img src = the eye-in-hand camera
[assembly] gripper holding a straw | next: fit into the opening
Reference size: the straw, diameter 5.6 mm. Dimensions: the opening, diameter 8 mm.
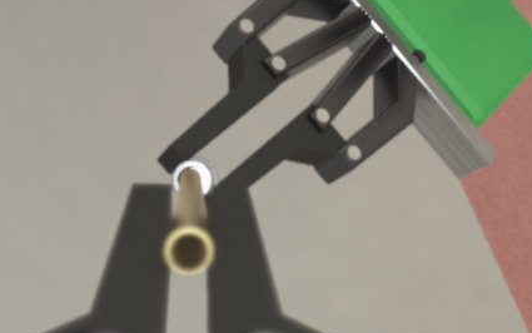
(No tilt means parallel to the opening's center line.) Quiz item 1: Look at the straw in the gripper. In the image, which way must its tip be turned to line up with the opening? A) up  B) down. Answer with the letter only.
B
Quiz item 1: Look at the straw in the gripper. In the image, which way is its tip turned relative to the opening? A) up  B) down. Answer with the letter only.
A
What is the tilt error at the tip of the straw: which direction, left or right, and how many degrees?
Left, 2°
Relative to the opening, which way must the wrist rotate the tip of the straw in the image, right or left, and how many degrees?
Right, 2 degrees
